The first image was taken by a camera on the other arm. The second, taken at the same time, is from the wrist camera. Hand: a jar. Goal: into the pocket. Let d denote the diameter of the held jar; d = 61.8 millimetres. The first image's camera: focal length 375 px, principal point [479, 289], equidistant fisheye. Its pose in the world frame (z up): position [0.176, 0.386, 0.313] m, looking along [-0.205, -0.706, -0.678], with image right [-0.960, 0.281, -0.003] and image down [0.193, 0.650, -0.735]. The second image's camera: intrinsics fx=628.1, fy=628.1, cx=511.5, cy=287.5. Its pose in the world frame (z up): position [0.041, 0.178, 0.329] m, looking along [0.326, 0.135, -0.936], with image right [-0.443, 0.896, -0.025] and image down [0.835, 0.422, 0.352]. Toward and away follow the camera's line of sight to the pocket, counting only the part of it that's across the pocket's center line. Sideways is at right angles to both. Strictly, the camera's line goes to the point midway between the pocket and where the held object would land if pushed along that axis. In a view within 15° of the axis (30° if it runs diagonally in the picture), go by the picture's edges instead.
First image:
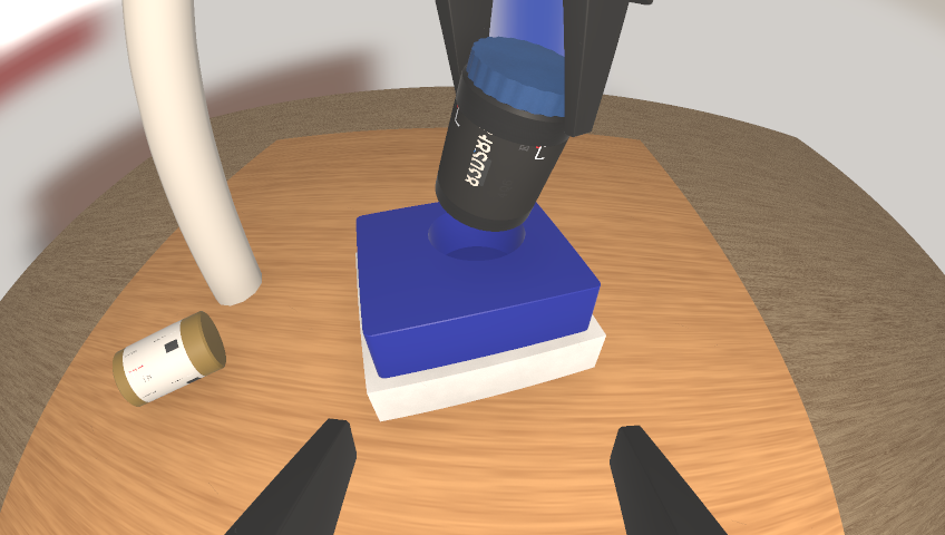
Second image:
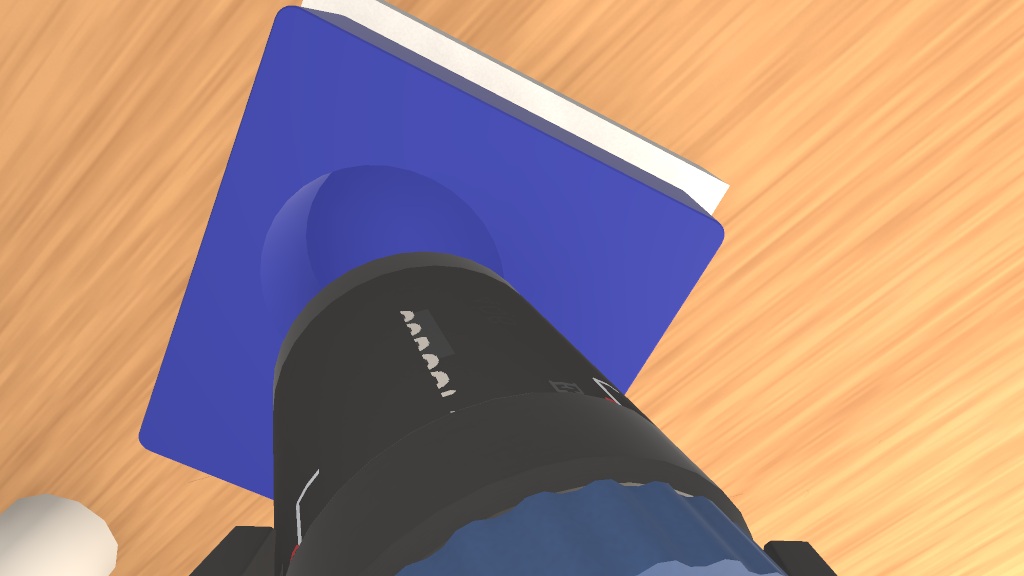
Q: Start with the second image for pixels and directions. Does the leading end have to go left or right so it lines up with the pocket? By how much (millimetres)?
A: 17.0 mm left

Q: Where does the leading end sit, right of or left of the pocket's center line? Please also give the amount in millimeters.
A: 17.0 mm right

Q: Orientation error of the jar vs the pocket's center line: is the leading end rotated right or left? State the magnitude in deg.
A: 19° left

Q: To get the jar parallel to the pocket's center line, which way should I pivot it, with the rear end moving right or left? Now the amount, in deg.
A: 19° left

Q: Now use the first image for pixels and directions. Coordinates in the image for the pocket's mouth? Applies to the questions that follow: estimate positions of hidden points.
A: [476, 230]

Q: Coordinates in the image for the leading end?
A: [483, 195]

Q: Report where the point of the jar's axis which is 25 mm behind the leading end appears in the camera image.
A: [494, 166]

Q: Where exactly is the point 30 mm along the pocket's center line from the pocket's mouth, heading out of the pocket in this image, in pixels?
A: [476, 194]

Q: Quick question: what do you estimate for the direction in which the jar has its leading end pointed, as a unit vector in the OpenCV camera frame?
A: [-0.24, 0.50, 0.83]

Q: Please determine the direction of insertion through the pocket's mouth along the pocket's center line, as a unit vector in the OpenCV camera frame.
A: [0.00, 0.73, 0.68]

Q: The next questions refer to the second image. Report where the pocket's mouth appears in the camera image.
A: [382, 287]

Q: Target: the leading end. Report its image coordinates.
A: [414, 376]

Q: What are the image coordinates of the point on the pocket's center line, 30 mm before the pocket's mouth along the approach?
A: [355, 331]

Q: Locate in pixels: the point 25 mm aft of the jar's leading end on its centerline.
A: [440, 433]

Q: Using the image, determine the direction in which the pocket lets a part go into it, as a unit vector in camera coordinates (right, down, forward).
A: [0.02, -0.35, 0.94]

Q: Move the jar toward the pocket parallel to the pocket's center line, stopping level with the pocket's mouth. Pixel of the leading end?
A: [436, 313]

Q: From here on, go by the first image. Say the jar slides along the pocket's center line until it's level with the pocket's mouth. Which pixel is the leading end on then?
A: [483, 244]

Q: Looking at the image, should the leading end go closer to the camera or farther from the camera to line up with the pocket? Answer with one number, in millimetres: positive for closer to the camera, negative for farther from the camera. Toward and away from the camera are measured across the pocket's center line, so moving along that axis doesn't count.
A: -16.4

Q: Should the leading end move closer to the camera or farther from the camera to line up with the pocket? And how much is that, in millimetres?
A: 16.4 mm farther
